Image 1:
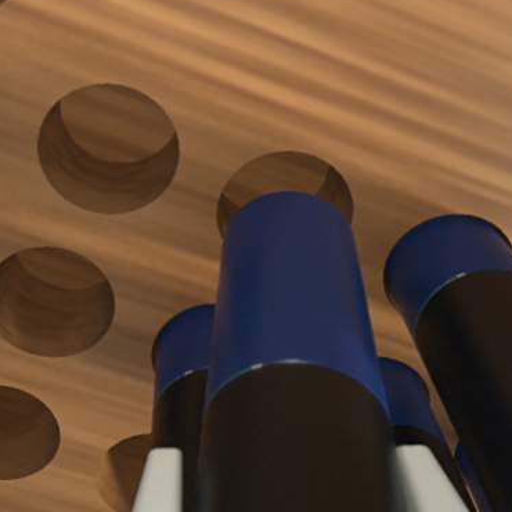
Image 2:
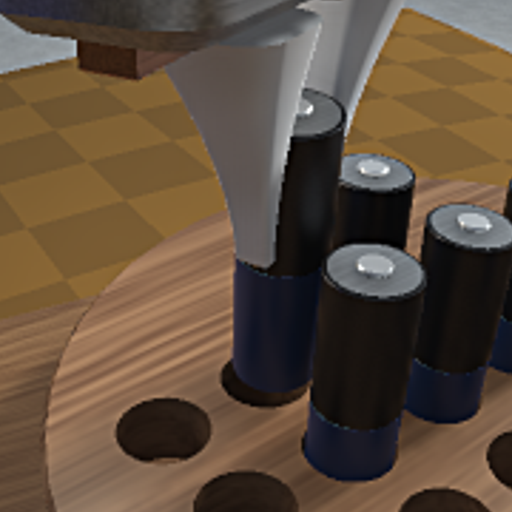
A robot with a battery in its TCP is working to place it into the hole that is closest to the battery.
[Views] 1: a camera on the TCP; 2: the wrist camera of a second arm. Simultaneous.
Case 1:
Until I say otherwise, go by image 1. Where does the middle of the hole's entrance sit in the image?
(284, 214)
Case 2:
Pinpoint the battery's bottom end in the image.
(288, 247)
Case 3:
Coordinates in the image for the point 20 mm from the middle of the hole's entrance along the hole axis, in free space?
(303, 282)
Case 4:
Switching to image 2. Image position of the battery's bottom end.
(275, 362)
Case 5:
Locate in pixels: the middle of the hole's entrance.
(265, 377)
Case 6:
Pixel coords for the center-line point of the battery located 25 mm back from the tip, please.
(280, 285)
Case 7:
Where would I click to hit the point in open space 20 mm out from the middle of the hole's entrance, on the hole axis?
(268, 313)
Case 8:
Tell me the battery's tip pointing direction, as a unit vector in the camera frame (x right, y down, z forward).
[-0.03, 0.63, 0.77]
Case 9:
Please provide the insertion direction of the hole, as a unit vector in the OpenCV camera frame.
[-0.03, 0.72, 0.69]
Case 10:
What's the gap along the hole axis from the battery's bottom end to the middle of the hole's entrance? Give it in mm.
6.3 mm
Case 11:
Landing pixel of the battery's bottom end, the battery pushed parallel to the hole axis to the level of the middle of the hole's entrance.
(274, 381)
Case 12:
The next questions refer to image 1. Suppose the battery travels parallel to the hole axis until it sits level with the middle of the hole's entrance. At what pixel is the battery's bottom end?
(283, 227)
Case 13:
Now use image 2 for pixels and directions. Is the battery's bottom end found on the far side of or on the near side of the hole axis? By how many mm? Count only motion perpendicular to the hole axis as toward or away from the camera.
1.3 mm to the near side
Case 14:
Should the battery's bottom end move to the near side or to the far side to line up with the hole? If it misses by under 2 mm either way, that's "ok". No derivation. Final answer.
ok
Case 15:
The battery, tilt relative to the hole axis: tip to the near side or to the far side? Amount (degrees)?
7° to the far side
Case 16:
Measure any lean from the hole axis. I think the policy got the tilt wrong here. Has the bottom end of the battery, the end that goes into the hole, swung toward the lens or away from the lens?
away
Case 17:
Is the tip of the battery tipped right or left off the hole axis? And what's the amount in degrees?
1° left
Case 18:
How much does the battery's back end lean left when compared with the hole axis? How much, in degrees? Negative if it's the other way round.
-1
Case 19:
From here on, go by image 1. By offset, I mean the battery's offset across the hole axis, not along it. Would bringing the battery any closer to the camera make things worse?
No
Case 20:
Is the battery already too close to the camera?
No
